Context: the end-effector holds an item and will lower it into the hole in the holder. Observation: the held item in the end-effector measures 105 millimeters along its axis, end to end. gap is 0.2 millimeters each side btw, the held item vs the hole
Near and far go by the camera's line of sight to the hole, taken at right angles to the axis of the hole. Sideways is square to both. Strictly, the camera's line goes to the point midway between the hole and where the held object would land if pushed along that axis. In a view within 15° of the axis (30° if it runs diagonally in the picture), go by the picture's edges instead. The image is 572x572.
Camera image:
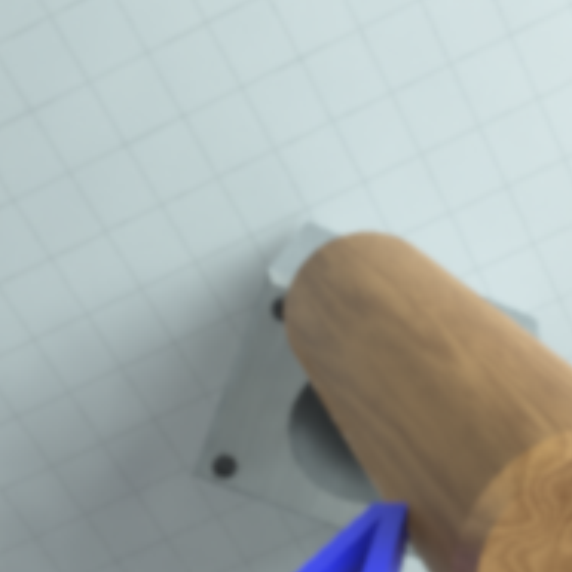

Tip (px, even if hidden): [365, 310]
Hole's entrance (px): [366, 434]
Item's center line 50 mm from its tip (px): [443, 398]
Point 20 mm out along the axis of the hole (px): [354, 474]
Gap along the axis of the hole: 5.7 mm
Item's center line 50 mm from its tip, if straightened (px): [329, 402]
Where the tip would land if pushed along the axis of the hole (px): [368, 303]

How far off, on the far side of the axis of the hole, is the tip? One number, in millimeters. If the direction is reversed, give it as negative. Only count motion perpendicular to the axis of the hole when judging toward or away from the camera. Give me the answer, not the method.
-25.7

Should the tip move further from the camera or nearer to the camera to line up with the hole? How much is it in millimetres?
Further, 25.7 mm

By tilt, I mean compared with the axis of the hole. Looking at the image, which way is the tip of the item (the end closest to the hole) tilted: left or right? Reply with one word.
left

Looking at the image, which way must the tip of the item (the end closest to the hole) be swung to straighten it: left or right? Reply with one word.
right
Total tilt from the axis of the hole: 19.0°
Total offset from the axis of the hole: 26.7 mm
